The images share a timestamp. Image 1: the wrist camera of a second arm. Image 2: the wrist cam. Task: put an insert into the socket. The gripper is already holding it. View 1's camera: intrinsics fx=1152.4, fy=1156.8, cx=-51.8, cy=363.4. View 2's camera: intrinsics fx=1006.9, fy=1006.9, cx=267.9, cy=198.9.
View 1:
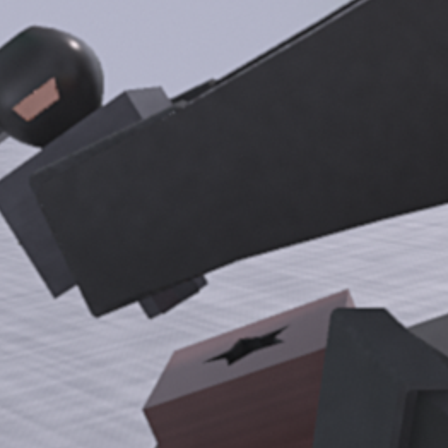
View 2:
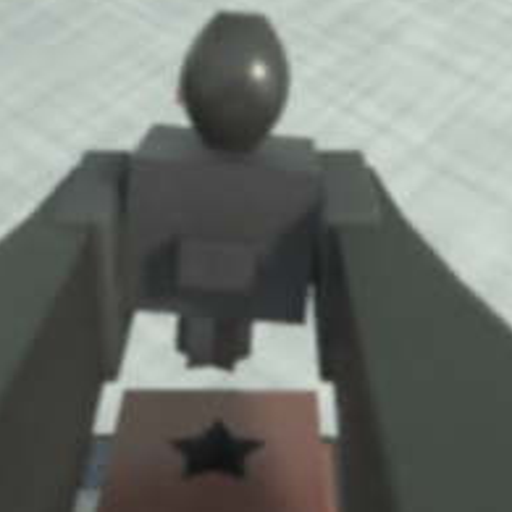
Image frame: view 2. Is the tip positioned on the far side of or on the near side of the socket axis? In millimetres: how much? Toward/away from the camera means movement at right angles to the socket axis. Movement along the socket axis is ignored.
far side, 5.8 mm
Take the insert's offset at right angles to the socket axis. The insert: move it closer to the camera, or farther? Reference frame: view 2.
Closer
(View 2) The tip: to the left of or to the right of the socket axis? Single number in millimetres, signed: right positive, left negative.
-0.3
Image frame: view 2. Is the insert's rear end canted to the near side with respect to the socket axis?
no
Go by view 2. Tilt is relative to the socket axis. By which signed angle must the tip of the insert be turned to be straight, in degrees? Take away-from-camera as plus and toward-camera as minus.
+10°
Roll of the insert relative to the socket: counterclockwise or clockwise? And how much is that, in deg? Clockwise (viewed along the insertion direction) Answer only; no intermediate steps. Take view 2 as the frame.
0 degrees
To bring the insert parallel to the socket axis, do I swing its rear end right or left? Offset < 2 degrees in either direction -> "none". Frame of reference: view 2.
left
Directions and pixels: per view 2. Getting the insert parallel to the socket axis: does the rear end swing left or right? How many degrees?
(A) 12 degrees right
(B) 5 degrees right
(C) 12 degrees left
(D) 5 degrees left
D
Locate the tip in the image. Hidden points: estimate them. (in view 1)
(180, 302)
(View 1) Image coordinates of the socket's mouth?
(248, 346)
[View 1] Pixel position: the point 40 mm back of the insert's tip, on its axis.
(15, 40)
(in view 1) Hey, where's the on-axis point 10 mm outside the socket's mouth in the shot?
(218, 276)
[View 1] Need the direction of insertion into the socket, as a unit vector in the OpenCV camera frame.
[0.42, 0.89, 0.15]
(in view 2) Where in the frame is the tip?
(211, 359)
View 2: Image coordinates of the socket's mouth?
(215, 451)
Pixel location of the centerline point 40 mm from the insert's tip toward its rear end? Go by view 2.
(241, 12)
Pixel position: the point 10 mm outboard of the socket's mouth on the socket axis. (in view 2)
(214, 377)
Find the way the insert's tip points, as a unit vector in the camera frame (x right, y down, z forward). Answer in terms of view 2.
[-0.09, 0.97, 0.23]
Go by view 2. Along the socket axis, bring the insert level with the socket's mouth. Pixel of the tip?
(212, 421)
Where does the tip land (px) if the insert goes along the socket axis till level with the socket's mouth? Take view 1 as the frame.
(206, 362)
